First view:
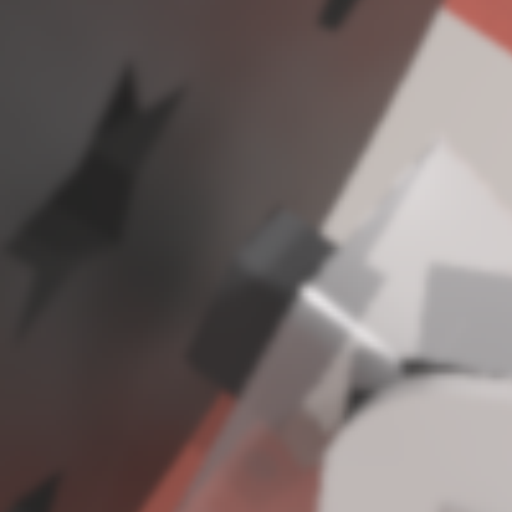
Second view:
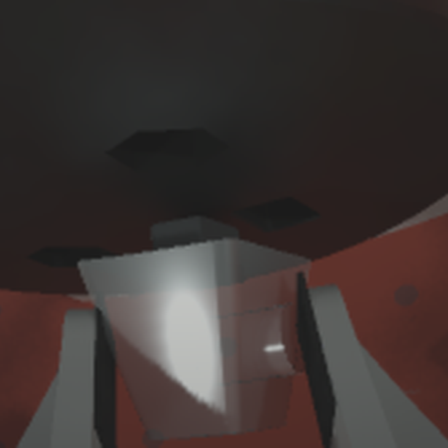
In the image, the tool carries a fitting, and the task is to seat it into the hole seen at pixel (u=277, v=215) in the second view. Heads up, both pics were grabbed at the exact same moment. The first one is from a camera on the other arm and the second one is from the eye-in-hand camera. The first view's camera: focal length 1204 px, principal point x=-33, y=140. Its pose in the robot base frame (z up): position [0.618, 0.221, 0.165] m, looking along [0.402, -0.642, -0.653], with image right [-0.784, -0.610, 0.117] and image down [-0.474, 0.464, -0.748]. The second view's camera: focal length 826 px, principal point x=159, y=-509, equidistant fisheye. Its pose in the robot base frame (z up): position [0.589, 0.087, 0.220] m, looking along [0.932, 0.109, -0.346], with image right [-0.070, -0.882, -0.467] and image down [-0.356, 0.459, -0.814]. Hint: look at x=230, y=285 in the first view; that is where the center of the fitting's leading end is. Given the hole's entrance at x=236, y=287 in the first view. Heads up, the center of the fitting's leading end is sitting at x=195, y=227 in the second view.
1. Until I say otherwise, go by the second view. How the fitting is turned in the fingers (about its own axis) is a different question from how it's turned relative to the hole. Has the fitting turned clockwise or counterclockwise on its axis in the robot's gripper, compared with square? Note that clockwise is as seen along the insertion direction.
Counterclockwise
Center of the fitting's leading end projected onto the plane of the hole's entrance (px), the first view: x=211, y=274
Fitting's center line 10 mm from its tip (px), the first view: x=330, y=355
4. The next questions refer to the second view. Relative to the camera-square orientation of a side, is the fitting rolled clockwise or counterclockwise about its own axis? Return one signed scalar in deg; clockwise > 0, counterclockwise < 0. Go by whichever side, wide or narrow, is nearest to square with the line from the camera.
-25
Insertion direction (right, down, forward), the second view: [-0.07, -0.36, 0.93]
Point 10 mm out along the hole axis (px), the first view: x=328, y=341
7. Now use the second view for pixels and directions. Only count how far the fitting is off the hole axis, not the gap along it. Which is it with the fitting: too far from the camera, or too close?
Too close to the camera, 5.6 mm.
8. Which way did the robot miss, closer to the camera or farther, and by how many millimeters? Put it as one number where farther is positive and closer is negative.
-5.6 mm
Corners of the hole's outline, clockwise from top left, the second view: x=230, y=212, x=288, y=197, x=322, y=216, x=268, y=232
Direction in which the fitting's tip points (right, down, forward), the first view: [-0.75, -0.54, 0.38]
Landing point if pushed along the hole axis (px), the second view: x=194, y=217
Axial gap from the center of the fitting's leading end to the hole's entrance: 1.9 mm
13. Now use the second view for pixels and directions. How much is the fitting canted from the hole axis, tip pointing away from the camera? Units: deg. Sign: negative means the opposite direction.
-5
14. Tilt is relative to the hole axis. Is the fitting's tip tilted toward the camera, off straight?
Yes.
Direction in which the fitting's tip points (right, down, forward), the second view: [-0.07, -0.43, 0.90]
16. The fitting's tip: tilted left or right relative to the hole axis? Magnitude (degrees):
0 deg
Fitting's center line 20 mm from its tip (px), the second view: x=207, y=336
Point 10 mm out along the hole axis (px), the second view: x=286, y=266
